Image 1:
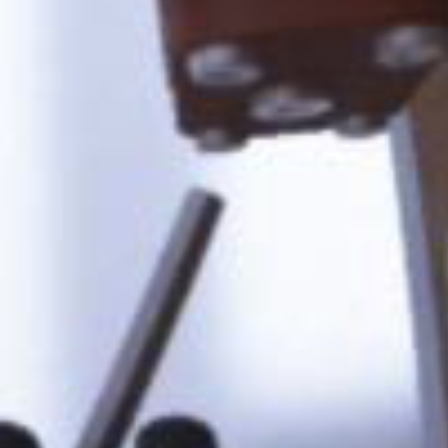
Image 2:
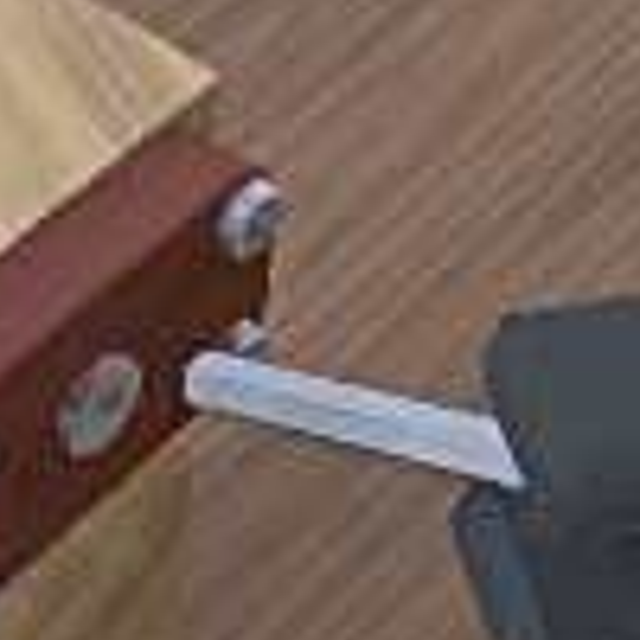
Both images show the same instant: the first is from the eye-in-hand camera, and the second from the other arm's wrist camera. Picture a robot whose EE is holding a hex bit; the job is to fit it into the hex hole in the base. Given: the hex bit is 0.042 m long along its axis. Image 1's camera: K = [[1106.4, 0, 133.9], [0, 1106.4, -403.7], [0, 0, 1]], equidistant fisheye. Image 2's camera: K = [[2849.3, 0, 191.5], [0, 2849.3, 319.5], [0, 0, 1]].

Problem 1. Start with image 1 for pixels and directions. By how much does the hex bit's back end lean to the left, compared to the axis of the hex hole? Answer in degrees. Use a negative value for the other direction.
+25
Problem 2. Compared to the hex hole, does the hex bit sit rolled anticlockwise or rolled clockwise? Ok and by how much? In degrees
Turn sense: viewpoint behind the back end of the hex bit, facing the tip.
Hard to tell from this view: probably between 14° clockwise and 14° anticlockwise. A closer look or another angle would help.
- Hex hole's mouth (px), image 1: (292, 109)
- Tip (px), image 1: (209, 193)
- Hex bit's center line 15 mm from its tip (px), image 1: (156, 319)
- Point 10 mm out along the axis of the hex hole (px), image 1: (301, 196)
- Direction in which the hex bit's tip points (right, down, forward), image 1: [0.38, -0.72, 0.58]
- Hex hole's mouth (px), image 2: (106, 409)
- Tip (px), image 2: (201, 380)
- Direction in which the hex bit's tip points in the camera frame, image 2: [-0.72, -0.17, 0.67]
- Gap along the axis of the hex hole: 8.8 mm
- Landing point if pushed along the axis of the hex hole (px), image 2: (116, 324)
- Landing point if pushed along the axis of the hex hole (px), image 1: (203, 116)
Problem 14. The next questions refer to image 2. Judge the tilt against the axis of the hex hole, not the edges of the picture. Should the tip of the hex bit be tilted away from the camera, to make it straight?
No
